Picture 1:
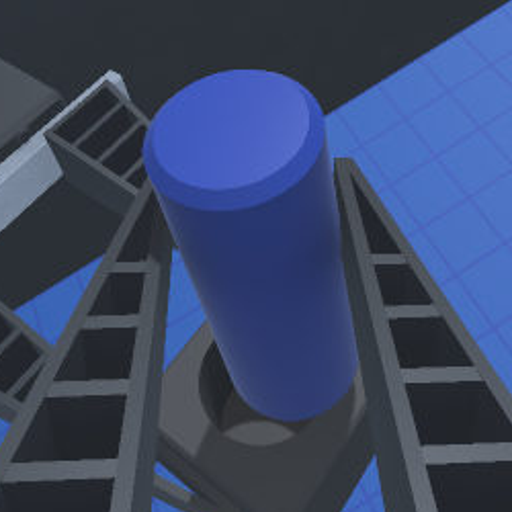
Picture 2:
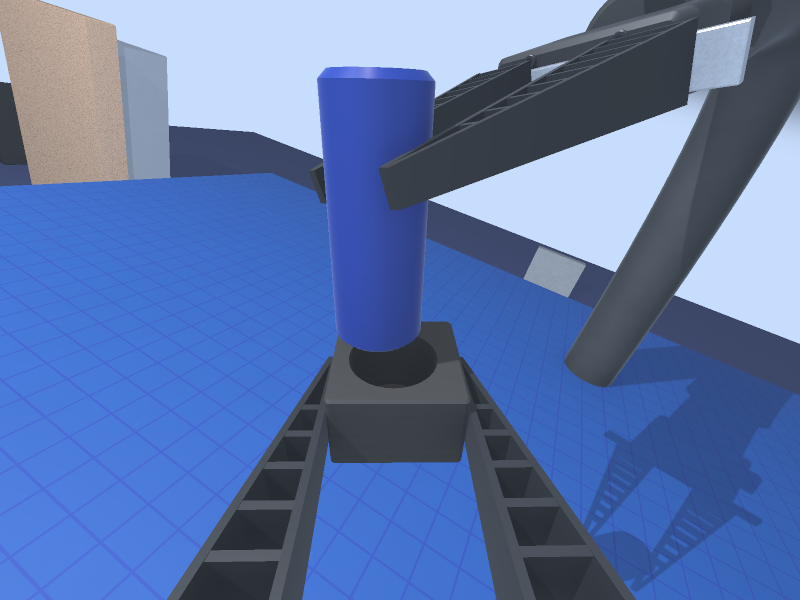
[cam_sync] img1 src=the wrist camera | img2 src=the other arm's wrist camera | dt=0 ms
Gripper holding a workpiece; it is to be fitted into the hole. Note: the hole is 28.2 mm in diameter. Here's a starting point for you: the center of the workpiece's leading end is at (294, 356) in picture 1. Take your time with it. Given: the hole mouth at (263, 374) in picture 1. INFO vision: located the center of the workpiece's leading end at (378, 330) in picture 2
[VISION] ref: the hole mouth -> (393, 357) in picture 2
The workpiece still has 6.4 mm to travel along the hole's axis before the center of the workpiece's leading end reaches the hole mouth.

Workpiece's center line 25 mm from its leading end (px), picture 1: (276, 293)
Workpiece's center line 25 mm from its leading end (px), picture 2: (378, 258)
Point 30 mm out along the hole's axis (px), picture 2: (394, 272)
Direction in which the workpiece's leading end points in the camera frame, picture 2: [-0.02, 0.87, 0.50]
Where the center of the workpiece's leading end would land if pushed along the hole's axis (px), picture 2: (378, 346)
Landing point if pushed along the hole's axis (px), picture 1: (298, 371)
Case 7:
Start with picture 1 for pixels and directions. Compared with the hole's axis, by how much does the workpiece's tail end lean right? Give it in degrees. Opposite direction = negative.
0
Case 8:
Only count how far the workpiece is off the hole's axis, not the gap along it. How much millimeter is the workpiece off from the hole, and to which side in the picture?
7 mm to the right
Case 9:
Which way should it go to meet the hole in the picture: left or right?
Left
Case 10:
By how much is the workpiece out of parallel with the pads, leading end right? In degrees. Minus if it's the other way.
10
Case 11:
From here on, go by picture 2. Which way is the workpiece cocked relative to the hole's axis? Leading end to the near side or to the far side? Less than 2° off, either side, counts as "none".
none
